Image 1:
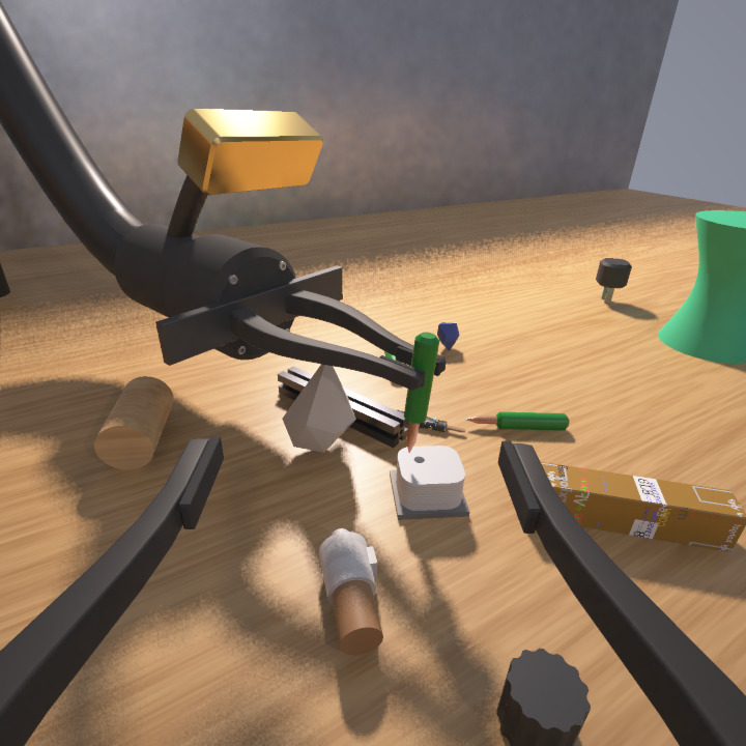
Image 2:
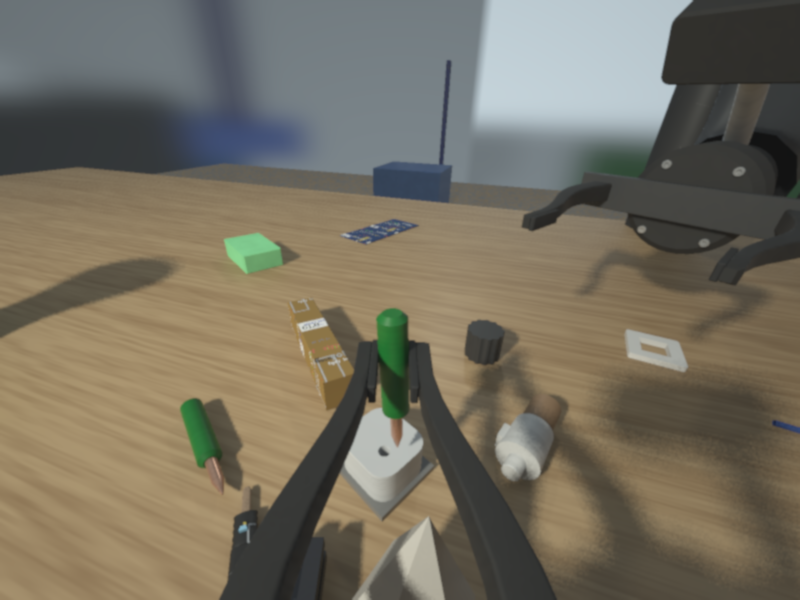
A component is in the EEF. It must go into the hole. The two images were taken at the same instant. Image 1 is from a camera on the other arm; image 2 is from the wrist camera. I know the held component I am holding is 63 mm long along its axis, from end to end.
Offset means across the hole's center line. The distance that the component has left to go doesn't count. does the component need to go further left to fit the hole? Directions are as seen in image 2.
yes
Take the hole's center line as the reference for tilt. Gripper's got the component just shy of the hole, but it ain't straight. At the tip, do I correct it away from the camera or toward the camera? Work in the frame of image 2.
Away
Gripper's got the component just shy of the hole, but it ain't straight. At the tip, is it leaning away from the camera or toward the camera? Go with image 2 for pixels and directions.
Toward
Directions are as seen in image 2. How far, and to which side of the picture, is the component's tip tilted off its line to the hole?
3° to the right
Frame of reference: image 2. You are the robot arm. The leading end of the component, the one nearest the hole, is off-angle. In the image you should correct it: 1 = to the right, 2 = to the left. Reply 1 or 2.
2
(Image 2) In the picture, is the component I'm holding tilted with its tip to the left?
No
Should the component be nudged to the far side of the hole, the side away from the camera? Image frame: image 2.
Yes
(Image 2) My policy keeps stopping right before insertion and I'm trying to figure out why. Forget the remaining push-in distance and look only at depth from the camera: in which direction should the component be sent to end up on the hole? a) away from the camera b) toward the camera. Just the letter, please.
a
